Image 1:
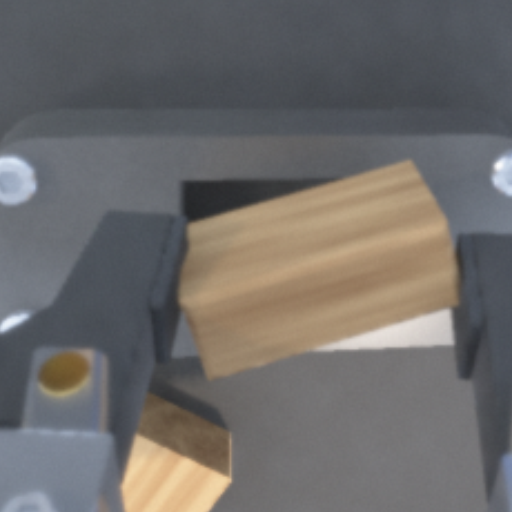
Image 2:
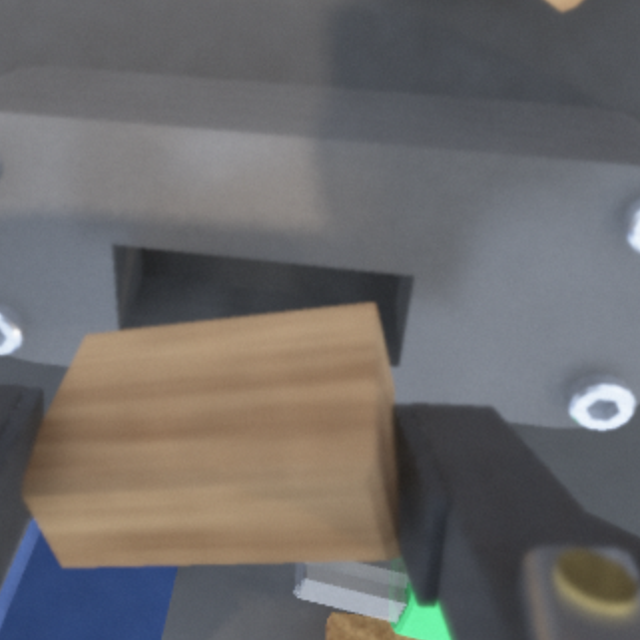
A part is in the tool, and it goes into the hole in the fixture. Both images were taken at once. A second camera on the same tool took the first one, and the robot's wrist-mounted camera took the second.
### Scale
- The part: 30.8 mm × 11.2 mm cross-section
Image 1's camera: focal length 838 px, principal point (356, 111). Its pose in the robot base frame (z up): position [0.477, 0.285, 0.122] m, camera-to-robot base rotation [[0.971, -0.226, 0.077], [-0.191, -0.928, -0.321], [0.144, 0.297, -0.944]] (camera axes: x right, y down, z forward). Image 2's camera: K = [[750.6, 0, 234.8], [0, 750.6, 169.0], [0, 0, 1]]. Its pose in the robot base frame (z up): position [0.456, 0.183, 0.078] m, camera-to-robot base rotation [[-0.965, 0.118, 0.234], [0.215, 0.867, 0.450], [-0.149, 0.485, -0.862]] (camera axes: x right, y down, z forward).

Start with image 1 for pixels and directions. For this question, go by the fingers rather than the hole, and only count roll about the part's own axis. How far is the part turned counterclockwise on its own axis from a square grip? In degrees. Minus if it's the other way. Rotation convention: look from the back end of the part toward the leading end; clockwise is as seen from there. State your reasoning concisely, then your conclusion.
Across its leading end, its midline runs from (205, 256) to (411, 195)
Square in the fingers, that would run from (200, 226) to (413, 225)
So it's rolled about 18° counterclockwise
Answer: +18
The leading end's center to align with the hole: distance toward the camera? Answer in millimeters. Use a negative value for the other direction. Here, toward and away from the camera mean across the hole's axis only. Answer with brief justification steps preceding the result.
Image 1: leading end at (309, 225), hole at (296, 220)
Image 2: leading end at (238, 354), hole at (257, 306)
Let g be the gap along the axis, d the offset away from image 1's camera, and s the offset to the right in image 1
s ≈ 1.6 mm
In image 1 it looks 1.0 mm out along the axis: 0.42 g + 0.91 d - 0.01 s = 1.0
In image 2 it looks 5.3 mm out along the axis: 0.64 g - 0.73 d + 0.24 s = 5.3
Solving: g = 5.9 mm, d = -1.6 mm
Answer: -1.6
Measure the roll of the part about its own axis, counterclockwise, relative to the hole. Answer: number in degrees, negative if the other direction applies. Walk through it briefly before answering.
Across its leading end, its midline runs from (205, 256) to (411, 195)
Matched to the hole, that would run from (200, 228) to (413, 223)
So it's rolled about 16° counterclockwise
Answer: +16
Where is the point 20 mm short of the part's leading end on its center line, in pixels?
(327, 303)
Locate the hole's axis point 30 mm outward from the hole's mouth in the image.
(317, 337)
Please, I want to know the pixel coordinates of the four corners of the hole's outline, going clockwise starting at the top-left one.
(178, 180), (411, 177), (405, 258), (180, 264)
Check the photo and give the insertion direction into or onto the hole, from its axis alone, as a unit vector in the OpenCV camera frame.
[-0.14, -0.30, 0.94]
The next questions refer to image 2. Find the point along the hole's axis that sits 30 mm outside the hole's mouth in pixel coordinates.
(208, 559)
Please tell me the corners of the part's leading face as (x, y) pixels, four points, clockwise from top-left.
(99, 334), (367, 305), (383, 375), (127, 397)
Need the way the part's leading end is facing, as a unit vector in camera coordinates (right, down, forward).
[0.16, -0.48, 0.87]
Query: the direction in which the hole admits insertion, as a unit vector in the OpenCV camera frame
[0.15, -0.48, 0.86]
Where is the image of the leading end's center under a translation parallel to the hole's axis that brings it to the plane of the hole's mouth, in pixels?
(246, 318)
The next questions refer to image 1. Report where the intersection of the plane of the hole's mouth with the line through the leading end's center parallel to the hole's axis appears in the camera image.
(305, 208)
